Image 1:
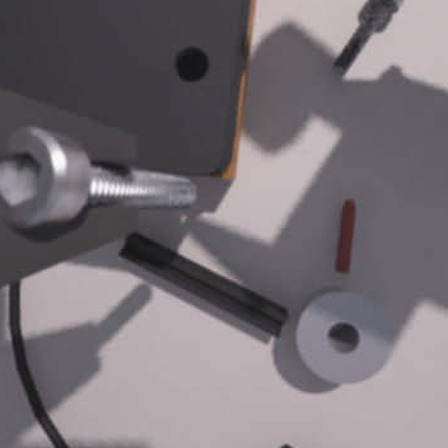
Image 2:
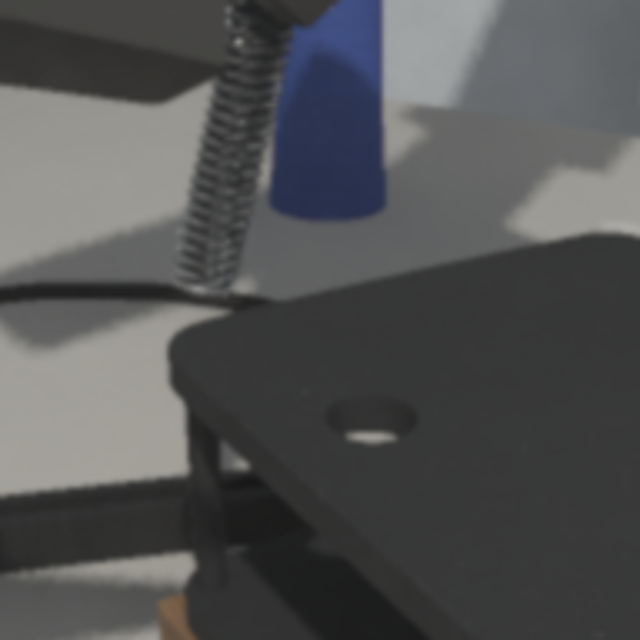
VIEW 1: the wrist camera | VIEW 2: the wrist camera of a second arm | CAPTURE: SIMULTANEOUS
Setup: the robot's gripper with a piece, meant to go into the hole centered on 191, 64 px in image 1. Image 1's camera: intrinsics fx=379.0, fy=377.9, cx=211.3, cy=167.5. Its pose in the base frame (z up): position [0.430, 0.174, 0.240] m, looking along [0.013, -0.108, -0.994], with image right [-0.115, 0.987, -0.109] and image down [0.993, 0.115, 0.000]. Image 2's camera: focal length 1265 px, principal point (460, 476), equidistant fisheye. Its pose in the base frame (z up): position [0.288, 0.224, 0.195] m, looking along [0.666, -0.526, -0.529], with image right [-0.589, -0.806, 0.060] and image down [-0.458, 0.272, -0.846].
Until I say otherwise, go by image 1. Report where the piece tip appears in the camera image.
(182, 193)

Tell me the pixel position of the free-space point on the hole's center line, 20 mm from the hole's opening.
(179, 44)

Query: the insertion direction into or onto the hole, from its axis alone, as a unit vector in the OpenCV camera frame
[0.11, 0.00, 0.99]

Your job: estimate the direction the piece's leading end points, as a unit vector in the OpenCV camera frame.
[0.30, 0.10, 0.95]

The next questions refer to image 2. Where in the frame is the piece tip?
(202, 282)

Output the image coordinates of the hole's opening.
(371, 417)

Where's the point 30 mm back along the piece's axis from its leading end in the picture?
(246, 83)

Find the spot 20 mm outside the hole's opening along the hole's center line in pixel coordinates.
(376, 264)

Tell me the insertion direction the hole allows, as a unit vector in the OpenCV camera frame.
[-0.06, 0.85, 0.53]

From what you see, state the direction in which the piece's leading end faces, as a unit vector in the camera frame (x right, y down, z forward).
[-0.27, 0.84, 0.46]

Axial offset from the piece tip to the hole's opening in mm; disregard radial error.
3 mm

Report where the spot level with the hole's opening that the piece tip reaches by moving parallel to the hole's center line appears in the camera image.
(203, 299)

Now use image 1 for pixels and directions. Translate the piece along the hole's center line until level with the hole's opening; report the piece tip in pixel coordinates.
(184, 193)

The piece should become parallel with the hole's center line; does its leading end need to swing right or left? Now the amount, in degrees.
Left, 11 degrees

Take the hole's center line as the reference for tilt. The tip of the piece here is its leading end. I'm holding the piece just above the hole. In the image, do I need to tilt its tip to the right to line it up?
No

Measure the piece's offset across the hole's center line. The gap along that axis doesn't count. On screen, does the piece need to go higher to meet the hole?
Yes

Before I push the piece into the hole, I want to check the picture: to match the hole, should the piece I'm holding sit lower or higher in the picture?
higher

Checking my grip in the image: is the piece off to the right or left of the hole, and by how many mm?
Left, 2 mm

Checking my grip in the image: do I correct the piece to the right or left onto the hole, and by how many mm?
Right, 2 mm

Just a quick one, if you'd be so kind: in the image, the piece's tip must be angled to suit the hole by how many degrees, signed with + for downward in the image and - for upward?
-6°

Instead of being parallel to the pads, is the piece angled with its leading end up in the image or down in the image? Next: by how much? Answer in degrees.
Down, 6 degrees

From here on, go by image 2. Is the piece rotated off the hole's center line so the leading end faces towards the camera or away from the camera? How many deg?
Towards, 2 degrees

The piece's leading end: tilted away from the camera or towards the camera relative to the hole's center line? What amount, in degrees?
Towards, 2 degrees
